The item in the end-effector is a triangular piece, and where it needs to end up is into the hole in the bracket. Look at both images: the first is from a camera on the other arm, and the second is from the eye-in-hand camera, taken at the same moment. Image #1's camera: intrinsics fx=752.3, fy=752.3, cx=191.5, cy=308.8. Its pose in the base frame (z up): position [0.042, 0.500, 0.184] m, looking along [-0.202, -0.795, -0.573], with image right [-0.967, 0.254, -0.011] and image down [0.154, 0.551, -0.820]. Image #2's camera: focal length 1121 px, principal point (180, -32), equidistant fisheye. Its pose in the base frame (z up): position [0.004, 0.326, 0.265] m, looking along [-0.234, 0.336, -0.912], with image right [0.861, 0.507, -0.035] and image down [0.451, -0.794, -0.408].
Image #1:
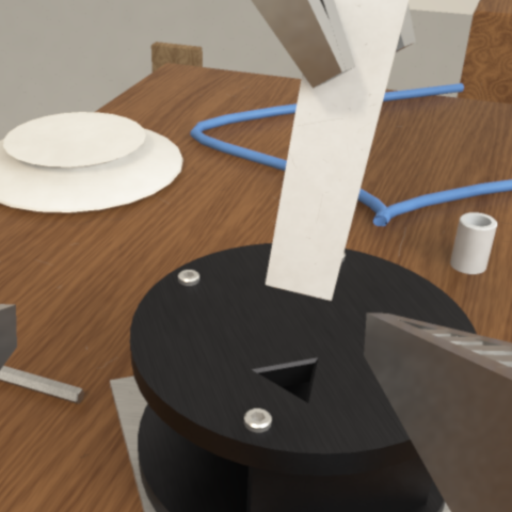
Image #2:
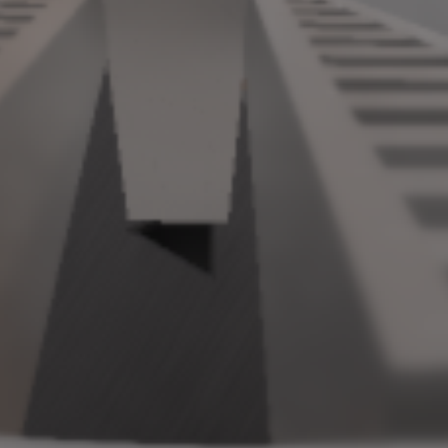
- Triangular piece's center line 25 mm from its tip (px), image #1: (319, 198)
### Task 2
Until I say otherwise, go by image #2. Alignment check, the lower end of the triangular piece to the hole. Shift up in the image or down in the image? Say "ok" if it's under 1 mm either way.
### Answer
ok
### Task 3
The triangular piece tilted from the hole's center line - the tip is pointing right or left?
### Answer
Left
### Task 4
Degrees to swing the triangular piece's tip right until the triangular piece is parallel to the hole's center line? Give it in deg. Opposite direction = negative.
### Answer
+2
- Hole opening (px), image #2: (184, 230)
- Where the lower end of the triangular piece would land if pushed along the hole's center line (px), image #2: (184, 230)
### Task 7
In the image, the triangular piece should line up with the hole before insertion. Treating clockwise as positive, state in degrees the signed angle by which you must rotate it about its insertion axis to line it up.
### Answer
+29°
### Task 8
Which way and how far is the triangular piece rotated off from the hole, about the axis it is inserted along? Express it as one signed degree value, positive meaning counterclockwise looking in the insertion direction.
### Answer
+29°
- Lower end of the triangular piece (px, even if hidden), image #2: (178, 197)
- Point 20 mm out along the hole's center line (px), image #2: (180, 209)
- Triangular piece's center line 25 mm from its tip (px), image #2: (178, 136)
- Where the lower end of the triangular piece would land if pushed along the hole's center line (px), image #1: (292, 376)
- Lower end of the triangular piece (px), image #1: (300, 283)
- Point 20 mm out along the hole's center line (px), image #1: (297, 315)
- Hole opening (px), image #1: (292, 376)
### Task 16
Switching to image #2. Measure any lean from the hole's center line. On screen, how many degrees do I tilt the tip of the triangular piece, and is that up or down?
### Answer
8°, up
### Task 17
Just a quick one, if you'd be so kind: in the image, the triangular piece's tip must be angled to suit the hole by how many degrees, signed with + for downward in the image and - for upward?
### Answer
-8°
